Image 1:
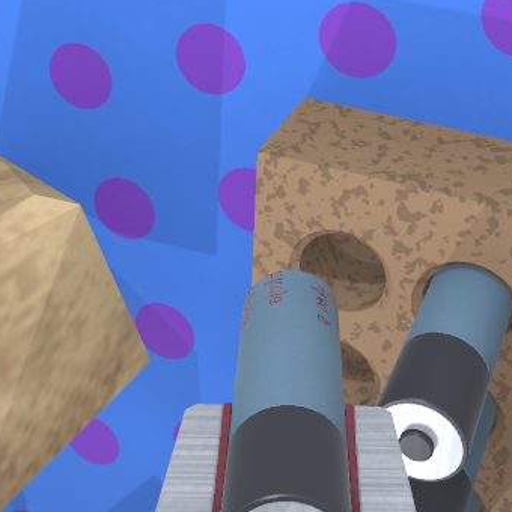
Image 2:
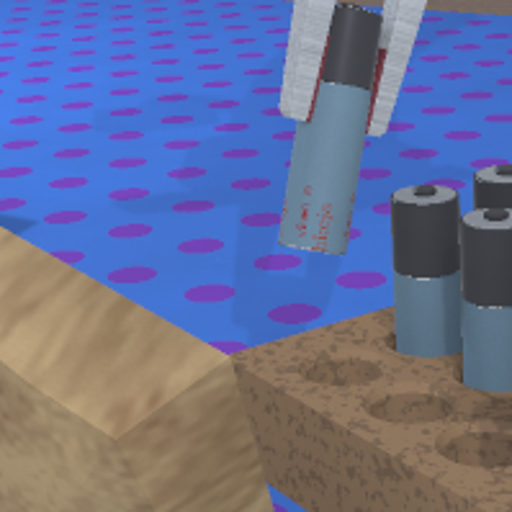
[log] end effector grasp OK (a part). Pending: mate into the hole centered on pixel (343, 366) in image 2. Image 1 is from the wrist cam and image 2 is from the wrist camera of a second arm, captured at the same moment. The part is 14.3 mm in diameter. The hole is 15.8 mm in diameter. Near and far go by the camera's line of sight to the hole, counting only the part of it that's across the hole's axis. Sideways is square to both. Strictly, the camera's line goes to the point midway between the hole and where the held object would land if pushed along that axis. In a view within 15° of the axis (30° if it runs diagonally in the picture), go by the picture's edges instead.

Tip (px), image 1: (290, 312)
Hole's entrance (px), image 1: (339, 277)
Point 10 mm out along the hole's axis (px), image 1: (320, 310)
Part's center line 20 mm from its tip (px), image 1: (288, 388)
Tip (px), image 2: (311, 250)
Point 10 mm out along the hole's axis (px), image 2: (341, 320)
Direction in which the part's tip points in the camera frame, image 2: [-0.16, 0.99, -0.06]
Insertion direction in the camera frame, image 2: [0.06, 0.97, 0.24]
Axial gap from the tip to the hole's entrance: 23 mm
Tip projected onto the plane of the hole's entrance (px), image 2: (317, 354)
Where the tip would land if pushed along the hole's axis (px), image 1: (339, 234)
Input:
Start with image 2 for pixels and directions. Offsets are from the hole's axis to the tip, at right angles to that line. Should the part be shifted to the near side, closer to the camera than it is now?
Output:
Yes
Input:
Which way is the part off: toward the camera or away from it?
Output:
Away from the camera, 7 mm.
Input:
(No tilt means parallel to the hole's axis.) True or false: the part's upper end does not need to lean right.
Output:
true
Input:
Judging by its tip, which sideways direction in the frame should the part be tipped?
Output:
Right
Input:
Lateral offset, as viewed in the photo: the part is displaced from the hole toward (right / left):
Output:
Left
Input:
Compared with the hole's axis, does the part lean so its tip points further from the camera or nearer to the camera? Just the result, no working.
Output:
Nearer
